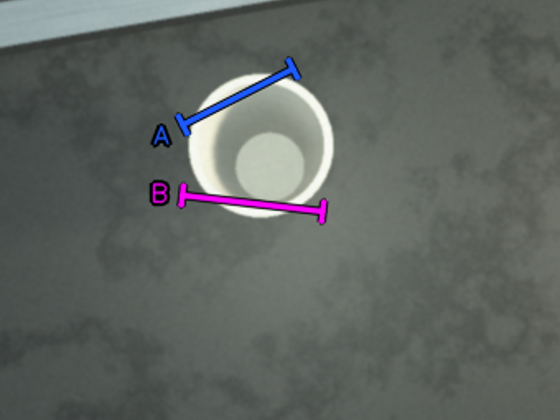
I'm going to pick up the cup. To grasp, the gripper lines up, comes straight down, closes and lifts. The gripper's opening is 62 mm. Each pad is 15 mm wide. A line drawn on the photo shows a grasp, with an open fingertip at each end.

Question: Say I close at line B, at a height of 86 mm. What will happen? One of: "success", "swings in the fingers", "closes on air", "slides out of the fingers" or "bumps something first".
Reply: closes on air
